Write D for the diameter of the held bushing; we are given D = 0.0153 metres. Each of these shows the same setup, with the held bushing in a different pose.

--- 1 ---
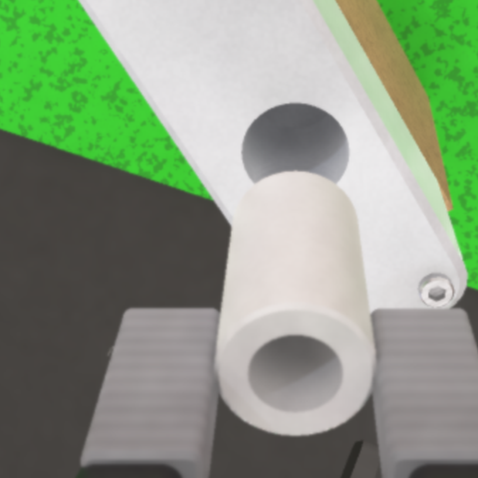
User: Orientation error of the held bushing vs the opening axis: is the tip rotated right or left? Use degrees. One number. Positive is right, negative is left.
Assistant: 0
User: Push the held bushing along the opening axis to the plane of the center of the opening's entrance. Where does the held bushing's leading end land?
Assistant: (295, 153)

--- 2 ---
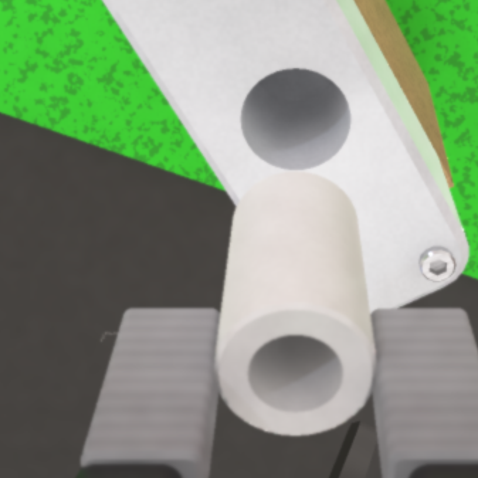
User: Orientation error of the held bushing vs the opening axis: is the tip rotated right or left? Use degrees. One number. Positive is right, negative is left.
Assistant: 0
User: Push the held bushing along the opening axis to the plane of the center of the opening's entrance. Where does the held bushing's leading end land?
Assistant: (295, 155)

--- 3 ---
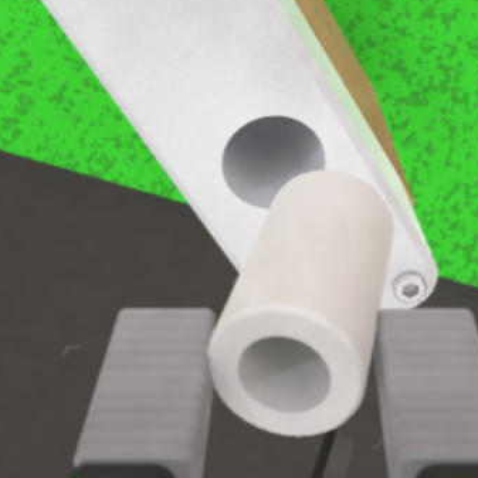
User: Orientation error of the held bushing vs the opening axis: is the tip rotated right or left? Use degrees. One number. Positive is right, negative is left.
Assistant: 16
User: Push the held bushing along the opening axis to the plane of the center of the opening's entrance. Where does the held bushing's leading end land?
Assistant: (308, 135)
